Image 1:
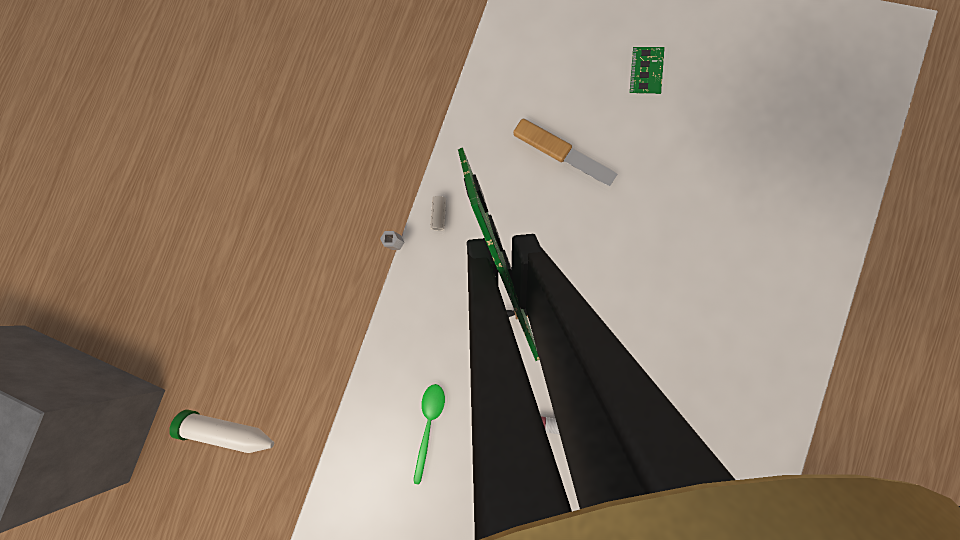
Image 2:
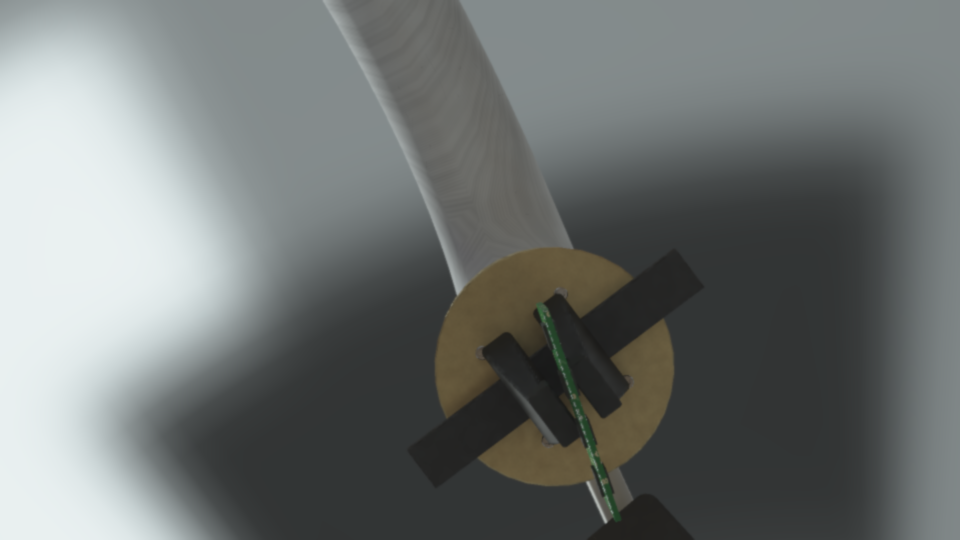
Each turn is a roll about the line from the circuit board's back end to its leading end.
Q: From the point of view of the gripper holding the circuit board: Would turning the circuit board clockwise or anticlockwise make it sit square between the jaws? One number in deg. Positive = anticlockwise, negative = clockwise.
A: -18
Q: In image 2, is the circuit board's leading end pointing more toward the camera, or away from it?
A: Toward
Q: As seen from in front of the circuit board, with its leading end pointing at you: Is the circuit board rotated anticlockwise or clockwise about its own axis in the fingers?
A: Clockwise
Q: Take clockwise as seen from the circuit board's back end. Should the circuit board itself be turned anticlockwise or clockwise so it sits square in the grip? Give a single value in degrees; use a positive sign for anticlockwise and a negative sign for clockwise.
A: -18
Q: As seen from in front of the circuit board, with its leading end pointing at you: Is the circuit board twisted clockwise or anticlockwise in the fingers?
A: Clockwise
